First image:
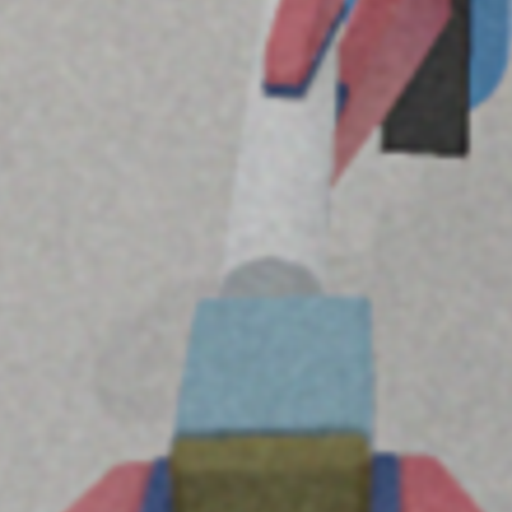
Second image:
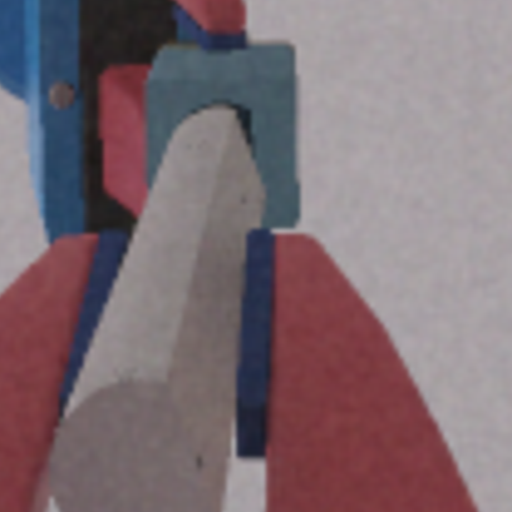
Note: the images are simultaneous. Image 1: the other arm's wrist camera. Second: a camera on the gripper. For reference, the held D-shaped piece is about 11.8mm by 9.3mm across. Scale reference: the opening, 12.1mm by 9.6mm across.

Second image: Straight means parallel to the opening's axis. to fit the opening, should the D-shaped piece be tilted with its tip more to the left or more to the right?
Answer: left
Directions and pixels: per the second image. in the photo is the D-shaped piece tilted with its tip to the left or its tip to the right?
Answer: right
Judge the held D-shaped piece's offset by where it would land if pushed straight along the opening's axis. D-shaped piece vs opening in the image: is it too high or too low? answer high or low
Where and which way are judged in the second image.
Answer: high
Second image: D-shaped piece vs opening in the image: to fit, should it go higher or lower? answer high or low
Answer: low
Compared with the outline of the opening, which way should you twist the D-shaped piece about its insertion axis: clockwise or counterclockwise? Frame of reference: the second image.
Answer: Twist it clockwise.
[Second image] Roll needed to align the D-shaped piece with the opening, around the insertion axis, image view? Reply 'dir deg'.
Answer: cw 20
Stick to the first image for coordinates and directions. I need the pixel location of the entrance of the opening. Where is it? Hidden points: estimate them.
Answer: (287, 368)
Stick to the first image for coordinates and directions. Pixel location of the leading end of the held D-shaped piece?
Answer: (271, 301)
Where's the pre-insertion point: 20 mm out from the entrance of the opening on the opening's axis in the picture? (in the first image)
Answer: (296, 260)
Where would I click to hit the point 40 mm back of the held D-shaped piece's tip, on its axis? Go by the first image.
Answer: (289, 117)
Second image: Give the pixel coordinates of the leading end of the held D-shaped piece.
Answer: (220, 161)
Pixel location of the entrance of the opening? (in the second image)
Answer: (222, 154)
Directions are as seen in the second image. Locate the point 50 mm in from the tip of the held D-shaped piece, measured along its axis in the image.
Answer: (180, 324)
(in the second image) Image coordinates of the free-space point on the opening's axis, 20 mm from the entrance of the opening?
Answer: (216, 202)
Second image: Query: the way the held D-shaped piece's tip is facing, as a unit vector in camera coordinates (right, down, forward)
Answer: [0.04, -0.05, 1.00]
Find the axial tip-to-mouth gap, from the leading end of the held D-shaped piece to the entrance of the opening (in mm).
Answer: 12.4 mm
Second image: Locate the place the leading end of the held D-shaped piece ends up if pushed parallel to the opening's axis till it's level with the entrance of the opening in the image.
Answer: (224, 134)
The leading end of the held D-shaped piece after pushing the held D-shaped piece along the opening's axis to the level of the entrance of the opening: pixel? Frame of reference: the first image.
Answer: (264, 371)
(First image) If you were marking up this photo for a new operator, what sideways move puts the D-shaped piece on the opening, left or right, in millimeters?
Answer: Right, 2.3 mm
